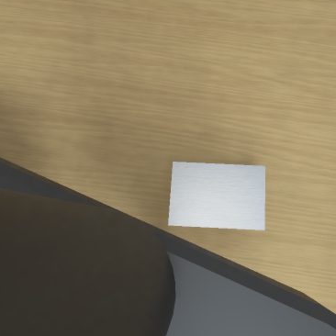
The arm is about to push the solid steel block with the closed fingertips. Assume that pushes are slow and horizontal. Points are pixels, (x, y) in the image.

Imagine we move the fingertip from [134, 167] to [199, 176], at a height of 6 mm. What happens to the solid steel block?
It slides, and turns clockwise by about 20° (seen from above).
